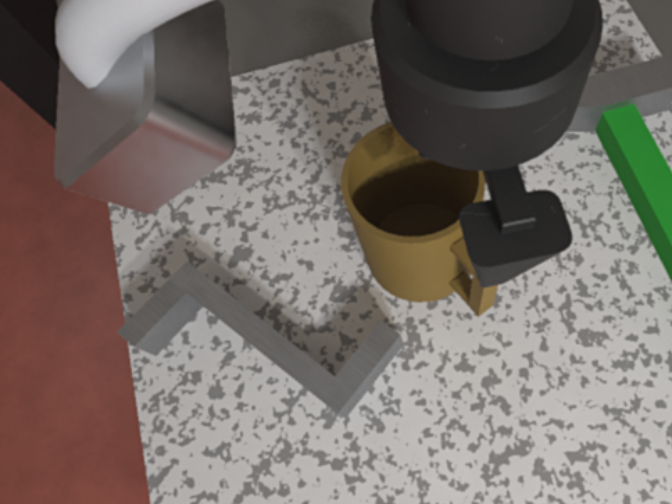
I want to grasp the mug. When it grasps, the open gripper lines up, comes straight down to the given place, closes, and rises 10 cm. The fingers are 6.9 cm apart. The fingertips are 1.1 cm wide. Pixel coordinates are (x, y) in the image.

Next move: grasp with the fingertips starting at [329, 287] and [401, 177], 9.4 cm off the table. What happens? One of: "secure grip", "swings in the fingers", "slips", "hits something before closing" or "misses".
misses
